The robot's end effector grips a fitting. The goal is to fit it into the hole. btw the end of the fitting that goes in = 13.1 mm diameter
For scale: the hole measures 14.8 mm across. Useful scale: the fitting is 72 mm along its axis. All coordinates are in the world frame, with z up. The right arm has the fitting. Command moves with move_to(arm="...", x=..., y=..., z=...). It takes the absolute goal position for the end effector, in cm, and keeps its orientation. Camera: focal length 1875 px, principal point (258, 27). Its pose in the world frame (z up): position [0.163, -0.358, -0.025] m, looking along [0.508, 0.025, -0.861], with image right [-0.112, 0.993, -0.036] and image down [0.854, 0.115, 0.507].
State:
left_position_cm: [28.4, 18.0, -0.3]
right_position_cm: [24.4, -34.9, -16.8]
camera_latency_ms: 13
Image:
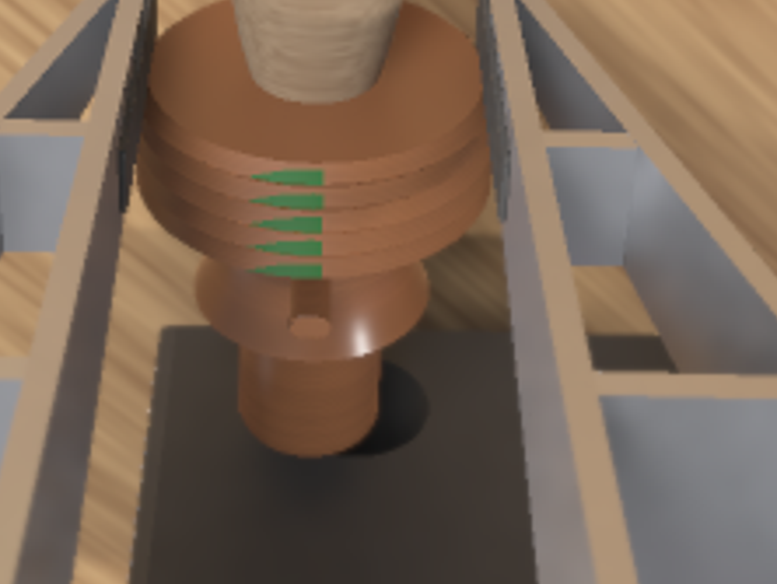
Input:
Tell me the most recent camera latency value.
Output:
13 ms
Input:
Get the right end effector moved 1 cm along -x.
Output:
move_to(arm="right", x=23.4, y=-34.9, z=-16.8)
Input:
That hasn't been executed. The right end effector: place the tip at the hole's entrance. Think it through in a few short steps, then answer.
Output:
Now at [24.4, -34.9, -16.8]
Move by [0.3, 0.5, -0.5]
x: 24.4 + 0.3 = 24.7
y: -34.9 + 0.5 = -34.4
z: -16.8 - 0.5 = -17.3
=> move_to(arm="right", x=24.7, y=-34.4, z=-17.3)
